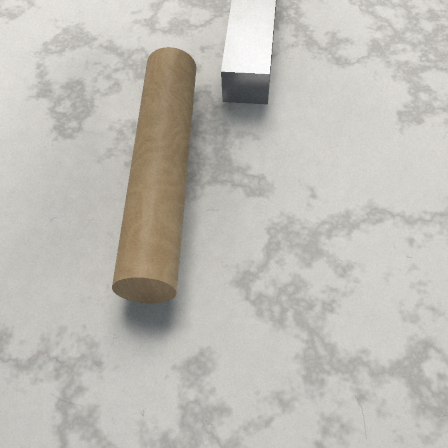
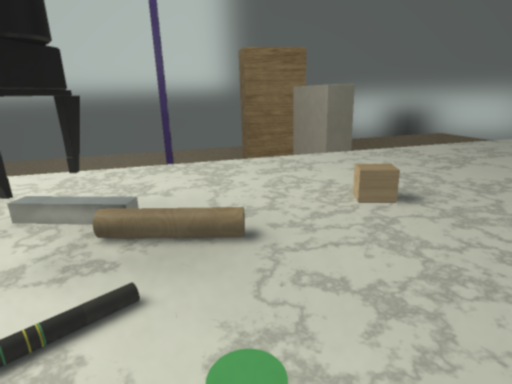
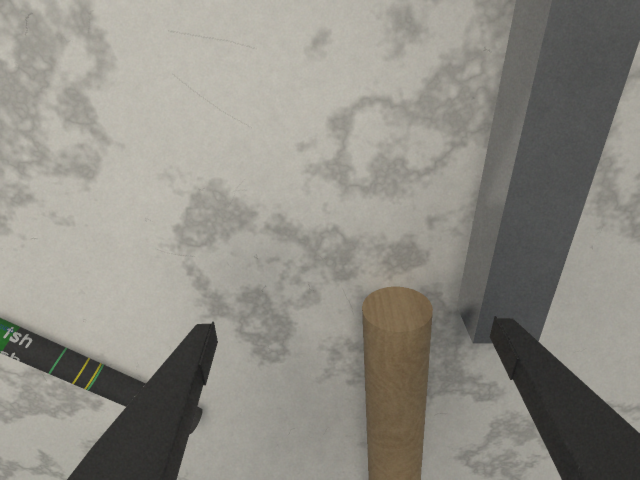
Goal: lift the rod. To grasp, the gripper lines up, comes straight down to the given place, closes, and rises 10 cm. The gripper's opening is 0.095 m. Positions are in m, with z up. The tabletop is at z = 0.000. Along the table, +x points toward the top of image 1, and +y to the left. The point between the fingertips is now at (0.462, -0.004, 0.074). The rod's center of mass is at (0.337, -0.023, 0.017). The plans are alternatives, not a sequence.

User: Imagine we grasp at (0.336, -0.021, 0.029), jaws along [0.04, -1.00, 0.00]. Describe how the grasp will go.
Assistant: It slips out of the fingers as they lift.

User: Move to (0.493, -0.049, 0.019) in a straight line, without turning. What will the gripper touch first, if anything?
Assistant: The steel bar

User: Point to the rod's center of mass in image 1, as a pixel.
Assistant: (159, 164)

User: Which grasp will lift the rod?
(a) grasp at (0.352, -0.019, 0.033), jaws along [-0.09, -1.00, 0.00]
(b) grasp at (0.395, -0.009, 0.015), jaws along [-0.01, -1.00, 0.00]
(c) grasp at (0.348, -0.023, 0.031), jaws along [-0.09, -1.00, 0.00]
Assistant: (b)

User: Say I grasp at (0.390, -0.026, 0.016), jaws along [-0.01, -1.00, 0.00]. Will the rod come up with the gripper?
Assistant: Yes.

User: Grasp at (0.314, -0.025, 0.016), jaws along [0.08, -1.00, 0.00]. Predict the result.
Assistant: It's held firmly, and lifts cleanly.

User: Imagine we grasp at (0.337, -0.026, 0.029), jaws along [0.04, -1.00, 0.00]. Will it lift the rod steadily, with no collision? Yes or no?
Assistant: No

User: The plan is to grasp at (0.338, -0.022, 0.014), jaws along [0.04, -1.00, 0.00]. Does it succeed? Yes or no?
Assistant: Yes

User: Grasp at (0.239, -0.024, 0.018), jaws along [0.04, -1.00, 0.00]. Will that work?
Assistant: No

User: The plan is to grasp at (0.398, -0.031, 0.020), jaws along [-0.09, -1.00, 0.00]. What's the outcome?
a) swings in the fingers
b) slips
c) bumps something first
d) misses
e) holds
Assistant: e
